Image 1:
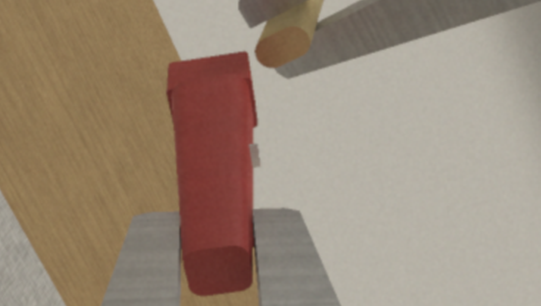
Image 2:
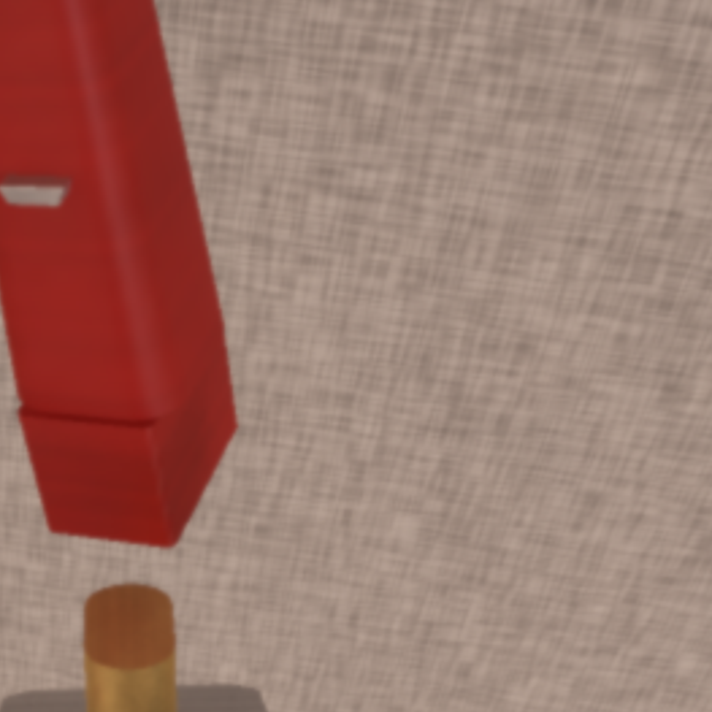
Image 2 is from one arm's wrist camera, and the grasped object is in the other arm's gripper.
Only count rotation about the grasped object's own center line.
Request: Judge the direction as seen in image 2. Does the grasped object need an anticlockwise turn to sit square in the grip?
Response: No
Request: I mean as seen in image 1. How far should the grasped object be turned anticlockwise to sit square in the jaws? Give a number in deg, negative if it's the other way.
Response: -8
